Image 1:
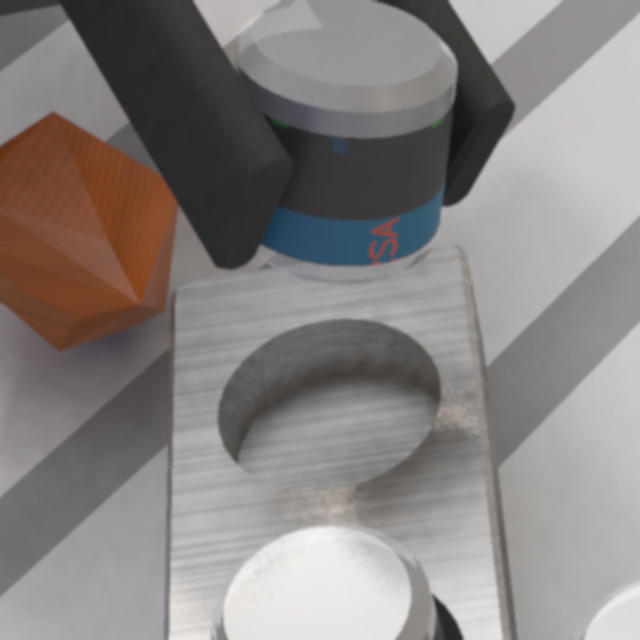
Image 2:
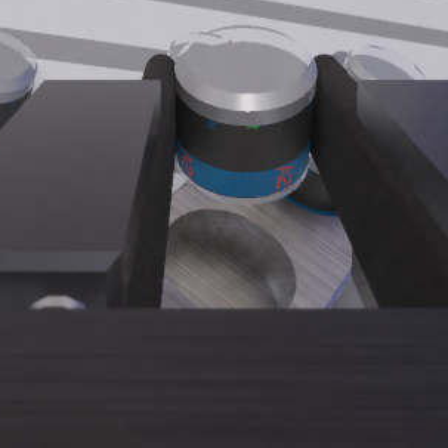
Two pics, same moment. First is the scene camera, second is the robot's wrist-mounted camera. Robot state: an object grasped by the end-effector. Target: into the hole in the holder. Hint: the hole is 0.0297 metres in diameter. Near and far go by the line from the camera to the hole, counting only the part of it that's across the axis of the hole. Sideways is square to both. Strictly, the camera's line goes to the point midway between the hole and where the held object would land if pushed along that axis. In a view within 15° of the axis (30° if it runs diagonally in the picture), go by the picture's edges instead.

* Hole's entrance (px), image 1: (329, 401)
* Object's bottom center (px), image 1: (333, 234)
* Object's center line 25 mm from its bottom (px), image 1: (347, 42)
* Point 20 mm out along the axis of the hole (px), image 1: (296, 294)
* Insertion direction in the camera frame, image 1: [0.09, 0.57, 0.81]
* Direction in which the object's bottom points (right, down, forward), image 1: [-0.15, 0.73, 0.67]
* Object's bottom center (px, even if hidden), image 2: (241, 165)
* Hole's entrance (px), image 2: (230, 262)
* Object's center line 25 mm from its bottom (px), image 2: (246, 59)
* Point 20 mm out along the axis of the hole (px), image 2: (263, 195)
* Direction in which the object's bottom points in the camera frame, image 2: [0.00, 0.83, 0.56]
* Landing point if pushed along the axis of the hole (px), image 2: (200, 254)
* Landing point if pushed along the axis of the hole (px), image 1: (371, 376)

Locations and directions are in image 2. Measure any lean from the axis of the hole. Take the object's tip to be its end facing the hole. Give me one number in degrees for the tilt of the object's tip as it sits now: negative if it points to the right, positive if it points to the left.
-17°

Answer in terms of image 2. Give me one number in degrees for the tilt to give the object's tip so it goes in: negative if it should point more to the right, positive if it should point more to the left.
+17°

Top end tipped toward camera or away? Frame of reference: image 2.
toward

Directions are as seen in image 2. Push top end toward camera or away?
away

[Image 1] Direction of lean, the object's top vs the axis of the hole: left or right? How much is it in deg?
Right, 16°

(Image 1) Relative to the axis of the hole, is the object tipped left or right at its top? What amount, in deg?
Right, 16°

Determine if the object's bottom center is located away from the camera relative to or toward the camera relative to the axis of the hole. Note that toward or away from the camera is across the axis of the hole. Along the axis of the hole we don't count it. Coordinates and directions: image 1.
Away
